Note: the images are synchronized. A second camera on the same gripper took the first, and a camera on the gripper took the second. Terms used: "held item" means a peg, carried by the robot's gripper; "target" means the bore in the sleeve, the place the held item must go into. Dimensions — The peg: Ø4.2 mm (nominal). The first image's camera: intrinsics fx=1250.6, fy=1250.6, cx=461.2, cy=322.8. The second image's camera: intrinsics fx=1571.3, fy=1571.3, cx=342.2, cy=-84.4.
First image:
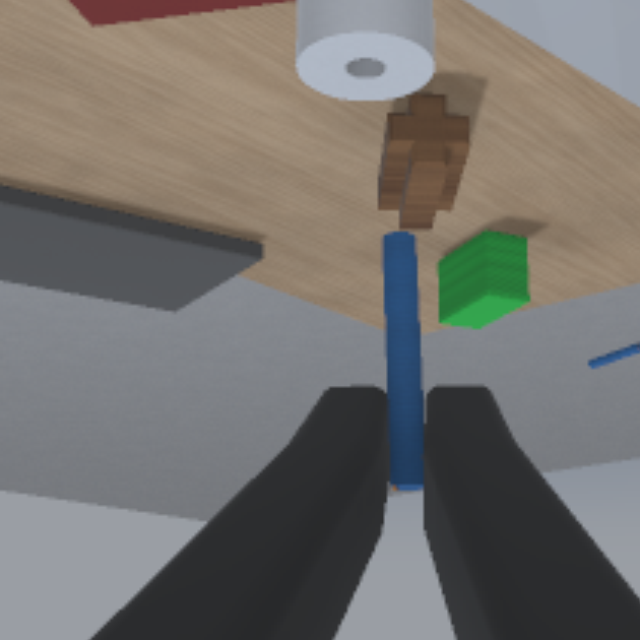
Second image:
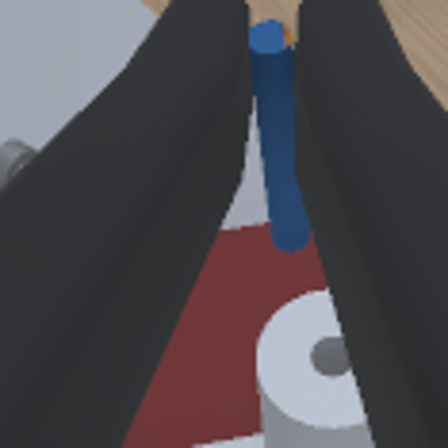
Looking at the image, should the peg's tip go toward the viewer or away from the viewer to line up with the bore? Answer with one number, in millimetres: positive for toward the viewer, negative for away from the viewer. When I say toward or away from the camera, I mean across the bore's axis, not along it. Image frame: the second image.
+0.6
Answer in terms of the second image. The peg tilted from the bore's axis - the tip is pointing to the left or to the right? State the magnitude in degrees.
Right, 1°
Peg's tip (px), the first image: [399, 237]
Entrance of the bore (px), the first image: [365, 68]
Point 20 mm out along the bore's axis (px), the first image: [367, 212]
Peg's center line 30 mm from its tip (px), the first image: [408, 478]
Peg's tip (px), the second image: [291, 235]
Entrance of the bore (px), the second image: [333, 356]
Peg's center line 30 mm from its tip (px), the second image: [270, 44]
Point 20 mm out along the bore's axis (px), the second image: [328, 256]
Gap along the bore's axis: 23.3 mm
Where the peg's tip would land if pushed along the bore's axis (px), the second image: [299, 353]
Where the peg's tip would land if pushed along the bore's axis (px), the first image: [396, 69]
